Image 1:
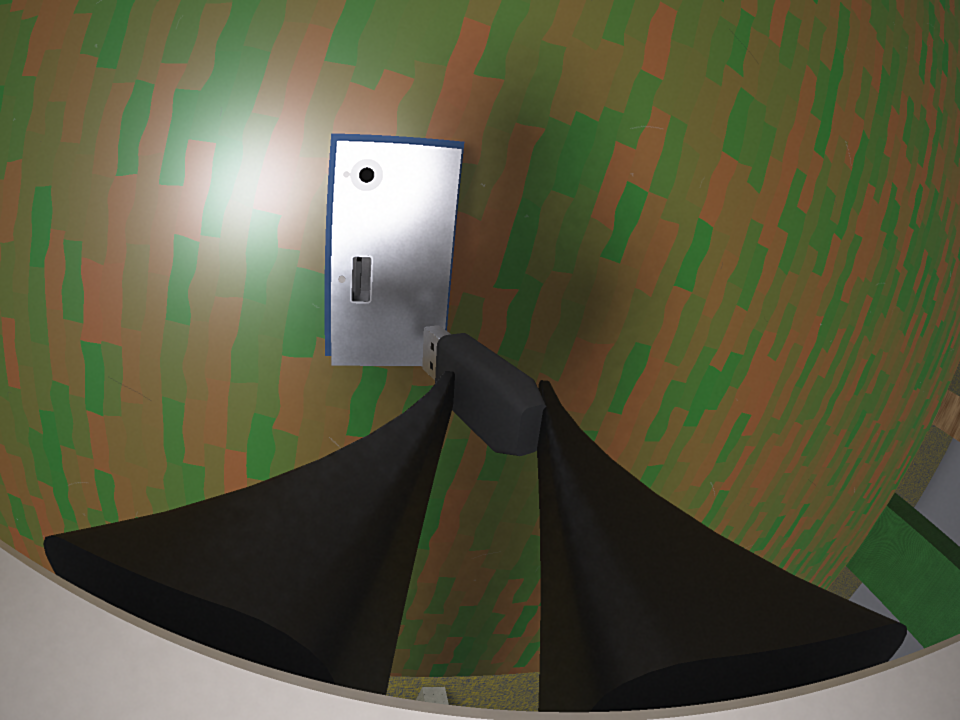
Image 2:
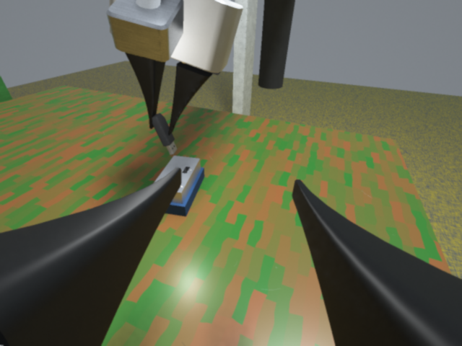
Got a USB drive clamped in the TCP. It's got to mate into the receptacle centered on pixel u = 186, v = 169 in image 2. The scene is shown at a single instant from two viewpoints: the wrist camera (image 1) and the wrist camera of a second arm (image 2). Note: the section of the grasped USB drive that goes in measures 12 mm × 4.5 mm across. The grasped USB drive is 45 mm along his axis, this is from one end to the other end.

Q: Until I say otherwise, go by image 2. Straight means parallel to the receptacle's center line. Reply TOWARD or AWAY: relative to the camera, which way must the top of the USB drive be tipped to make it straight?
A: TOWARD

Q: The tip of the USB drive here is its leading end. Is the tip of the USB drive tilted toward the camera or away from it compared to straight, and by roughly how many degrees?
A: Toward the camera, 8°

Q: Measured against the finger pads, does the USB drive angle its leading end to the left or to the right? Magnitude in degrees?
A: 35 degrees right

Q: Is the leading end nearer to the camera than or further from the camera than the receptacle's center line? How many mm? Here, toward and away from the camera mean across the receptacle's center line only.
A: 21.4 mm further

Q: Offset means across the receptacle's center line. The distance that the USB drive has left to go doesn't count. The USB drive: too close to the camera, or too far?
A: Too far

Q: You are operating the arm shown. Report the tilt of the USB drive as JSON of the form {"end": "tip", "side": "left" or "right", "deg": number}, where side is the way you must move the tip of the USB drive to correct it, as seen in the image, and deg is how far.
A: {"end": "tip", "side": "left", "deg": 16}

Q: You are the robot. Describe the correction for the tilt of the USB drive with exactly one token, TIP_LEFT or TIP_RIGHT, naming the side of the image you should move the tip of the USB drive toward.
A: TIP_LEFT

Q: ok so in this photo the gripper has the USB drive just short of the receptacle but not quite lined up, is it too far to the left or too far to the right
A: too far to the left
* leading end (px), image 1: x=430, y=347
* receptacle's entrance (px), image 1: x=361, y=279
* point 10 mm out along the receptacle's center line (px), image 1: x=360, y=288
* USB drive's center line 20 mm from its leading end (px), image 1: x=467, y=377
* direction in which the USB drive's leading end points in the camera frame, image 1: [-0.51, -0.38, 0.77]
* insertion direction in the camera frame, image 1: [-0.22, -0.39, 0.90]
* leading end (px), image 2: x=173, y=151
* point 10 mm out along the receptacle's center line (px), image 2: x=185, y=162
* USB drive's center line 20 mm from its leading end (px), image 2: x=166, y=136
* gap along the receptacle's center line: 12.1 mm
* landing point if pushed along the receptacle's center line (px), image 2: x=175, y=160
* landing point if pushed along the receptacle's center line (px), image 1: x=425, y=331

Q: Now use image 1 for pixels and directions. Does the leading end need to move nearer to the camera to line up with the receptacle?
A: yes

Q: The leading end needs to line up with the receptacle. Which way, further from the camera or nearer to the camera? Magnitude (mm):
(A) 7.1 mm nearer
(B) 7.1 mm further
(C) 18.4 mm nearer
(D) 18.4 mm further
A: C

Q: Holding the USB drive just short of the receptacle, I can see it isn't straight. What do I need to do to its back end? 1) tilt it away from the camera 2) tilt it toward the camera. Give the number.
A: 2
